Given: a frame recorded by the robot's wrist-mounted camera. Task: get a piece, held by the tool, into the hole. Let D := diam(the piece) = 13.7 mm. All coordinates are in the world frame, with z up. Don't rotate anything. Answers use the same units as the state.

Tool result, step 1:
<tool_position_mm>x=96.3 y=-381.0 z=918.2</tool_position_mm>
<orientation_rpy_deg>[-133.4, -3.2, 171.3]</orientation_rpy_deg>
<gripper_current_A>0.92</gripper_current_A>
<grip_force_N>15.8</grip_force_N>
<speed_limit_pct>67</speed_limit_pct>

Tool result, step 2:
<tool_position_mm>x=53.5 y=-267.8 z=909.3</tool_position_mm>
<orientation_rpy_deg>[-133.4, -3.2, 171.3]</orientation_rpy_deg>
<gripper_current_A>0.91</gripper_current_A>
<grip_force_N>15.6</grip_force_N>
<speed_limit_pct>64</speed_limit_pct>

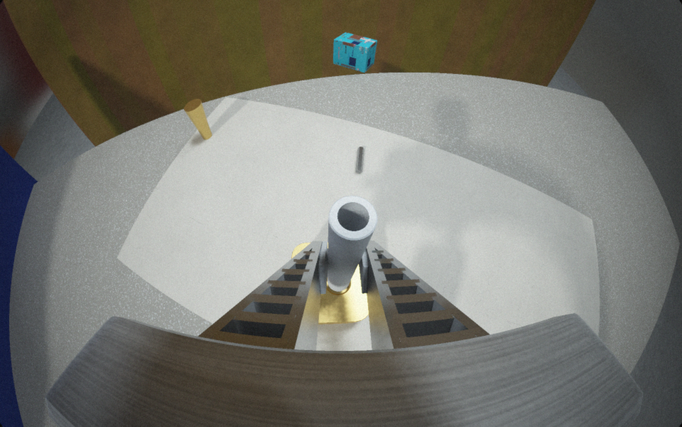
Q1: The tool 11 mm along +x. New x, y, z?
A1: x=64.5 y=-267.8 z=909.3

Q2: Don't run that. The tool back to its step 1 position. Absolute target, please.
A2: x=96.3 y=-381.0 z=918.2

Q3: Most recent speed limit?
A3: 64%
